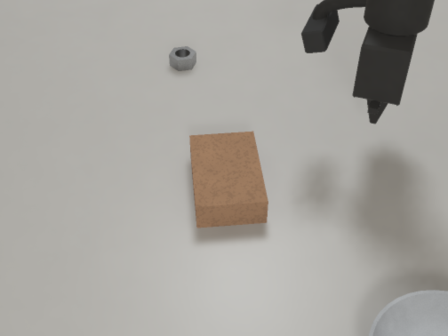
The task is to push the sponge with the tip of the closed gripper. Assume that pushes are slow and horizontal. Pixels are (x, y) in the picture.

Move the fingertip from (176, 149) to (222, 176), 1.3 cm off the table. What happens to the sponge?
It slides, and turns clockwise by about 20° (seen from above).
